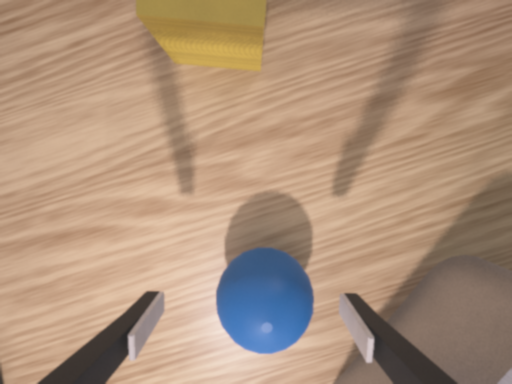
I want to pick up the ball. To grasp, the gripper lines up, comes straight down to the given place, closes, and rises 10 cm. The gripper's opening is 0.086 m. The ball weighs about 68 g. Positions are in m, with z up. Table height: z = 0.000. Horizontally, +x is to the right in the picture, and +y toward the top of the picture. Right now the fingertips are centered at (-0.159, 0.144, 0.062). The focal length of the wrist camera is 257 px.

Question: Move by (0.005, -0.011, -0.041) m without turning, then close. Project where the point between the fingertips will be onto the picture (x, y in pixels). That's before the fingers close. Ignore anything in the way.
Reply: (259, 284)

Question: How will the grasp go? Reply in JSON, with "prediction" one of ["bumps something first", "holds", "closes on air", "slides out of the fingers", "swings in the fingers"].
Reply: {"prediction": "holds"}

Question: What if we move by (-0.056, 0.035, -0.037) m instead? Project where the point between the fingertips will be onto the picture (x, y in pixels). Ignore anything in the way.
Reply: (161, 217)
